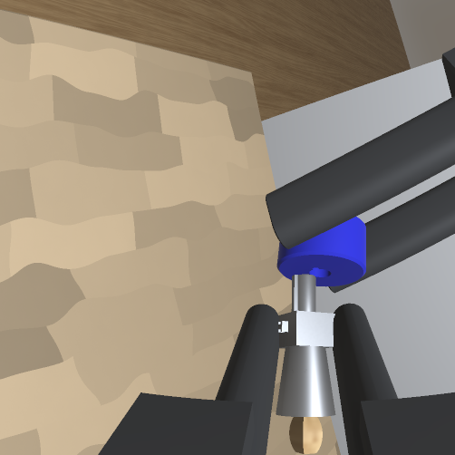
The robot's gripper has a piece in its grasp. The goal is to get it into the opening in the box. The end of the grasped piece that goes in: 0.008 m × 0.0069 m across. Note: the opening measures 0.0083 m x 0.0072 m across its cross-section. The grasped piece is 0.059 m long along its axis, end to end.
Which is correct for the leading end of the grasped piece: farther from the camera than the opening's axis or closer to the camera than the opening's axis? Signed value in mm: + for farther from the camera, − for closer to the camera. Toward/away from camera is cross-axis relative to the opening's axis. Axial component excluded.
2.2
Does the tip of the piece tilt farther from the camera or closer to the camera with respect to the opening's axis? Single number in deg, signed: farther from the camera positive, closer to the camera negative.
-8
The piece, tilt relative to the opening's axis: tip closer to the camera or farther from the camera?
closer
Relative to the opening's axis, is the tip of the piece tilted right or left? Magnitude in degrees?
4 degrees left
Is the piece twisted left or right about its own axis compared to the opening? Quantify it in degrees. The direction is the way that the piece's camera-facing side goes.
37 degrees left
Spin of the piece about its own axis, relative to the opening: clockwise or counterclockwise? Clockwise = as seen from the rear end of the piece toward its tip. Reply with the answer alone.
counterclockwise
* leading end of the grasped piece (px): [305, 276]
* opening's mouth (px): [320, 273]
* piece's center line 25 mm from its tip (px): [305, 350]
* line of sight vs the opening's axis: 68 degrees
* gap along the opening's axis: 0.7 mm
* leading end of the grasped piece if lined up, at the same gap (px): [320, 275]
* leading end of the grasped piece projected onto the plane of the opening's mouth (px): [305, 274]
